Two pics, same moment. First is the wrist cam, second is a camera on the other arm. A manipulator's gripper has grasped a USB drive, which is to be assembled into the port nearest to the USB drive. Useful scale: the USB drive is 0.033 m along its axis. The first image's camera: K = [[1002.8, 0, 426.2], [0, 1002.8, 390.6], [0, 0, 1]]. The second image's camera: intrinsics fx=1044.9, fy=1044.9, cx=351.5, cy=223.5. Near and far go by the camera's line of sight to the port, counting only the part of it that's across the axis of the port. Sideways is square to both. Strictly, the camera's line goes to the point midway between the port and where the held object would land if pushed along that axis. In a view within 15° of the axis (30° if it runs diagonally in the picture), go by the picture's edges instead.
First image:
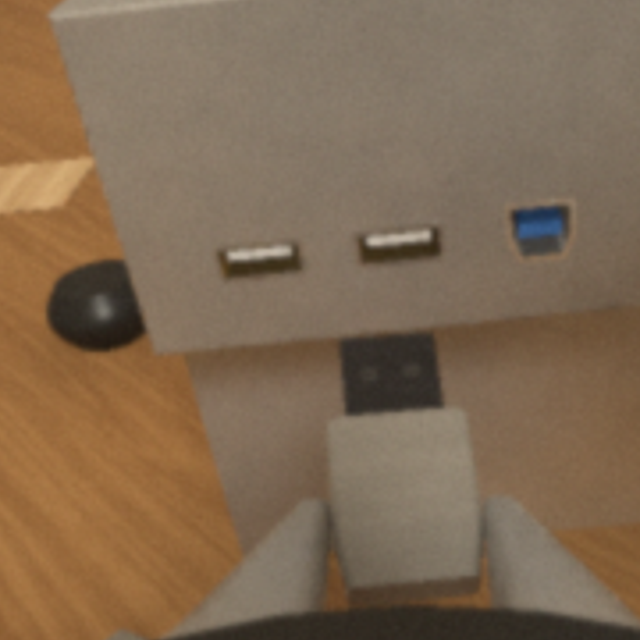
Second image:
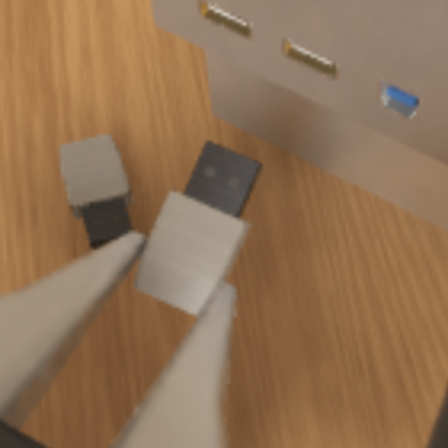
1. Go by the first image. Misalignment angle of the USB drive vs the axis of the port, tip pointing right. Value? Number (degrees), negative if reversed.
-7
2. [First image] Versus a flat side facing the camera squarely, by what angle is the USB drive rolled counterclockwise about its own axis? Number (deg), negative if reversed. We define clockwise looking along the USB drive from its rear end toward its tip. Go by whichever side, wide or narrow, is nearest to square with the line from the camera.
-3
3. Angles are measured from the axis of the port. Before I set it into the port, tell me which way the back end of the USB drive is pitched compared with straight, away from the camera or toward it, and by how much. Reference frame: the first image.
Away from the camera by 26°
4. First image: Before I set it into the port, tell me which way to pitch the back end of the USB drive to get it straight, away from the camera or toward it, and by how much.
Toward the camera by 26°
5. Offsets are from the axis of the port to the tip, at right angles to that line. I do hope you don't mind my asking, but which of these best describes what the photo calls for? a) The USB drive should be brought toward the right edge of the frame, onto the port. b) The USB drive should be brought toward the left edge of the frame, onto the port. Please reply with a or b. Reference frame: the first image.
a
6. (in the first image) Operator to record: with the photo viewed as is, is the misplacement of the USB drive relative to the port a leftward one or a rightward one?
Leftward
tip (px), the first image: (386, 343)
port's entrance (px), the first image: (399, 246)
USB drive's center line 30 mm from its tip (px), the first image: (411, 567)
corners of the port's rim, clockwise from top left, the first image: (357, 236), (438, 227), (441, 256), (361, 264)
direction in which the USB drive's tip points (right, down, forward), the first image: [-0.11, -0.86, 0.49]
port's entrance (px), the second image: (310, 59)
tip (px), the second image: (235, 152)
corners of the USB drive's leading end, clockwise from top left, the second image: (206, 139), (260, 163), (263, 165), (210, 142)
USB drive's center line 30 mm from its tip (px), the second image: (175, 288)
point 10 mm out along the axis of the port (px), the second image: (287, 92)
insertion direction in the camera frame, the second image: [0.47, -0.76, 0.45]
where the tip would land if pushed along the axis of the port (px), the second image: (305, 55)
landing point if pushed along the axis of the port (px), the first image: (390, 244)
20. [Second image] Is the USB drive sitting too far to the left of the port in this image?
Yes
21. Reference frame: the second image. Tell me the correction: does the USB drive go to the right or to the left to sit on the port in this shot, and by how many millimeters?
To the right, 1.4 millimeters
